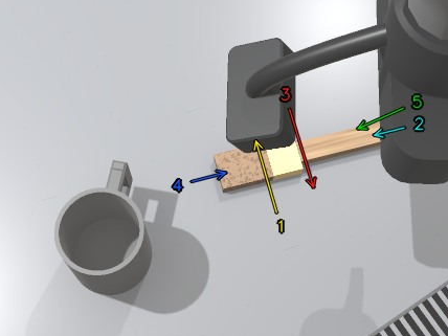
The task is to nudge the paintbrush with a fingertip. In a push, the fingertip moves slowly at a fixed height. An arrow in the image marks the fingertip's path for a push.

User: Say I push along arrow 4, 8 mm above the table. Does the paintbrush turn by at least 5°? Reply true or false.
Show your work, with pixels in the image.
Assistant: The push goes from [191, 181] to [225, 172].
In the image, it goes mostly right.
The center of mass is at [294, 154].
The push's line passes through the center of mass.
Pushing right, through the center of mass, slides it with almost no turn.
Answer: false
